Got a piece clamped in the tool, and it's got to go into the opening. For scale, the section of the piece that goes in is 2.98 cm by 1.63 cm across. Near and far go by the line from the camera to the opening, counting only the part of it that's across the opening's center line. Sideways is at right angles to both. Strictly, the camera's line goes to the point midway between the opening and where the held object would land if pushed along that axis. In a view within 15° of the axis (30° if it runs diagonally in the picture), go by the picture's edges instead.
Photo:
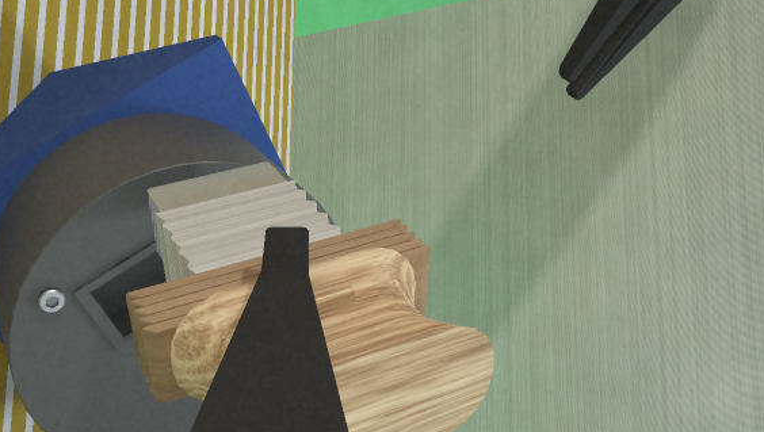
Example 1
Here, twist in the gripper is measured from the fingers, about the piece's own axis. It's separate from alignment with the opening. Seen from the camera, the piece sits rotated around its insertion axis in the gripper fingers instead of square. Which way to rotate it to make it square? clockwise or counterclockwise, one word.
clockwise
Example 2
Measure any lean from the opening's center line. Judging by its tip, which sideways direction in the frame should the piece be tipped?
Left
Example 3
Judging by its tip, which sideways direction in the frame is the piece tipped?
Right
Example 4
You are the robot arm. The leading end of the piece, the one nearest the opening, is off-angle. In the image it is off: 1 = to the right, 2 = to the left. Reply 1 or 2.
1
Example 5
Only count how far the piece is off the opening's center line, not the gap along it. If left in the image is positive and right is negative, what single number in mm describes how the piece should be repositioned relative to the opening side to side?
+22.1 mm
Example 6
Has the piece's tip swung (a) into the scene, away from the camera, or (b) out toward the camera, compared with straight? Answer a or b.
b
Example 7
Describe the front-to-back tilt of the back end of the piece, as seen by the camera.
Leaning away from the camera
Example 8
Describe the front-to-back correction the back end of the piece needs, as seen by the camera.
Leaning toward the camera
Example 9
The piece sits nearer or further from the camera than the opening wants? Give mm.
Nearer, 16.0 mm.
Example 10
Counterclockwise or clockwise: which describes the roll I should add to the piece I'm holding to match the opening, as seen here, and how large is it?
Counterclockwise, 20°.
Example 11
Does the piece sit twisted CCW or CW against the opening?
It sits twisted 20° CW.
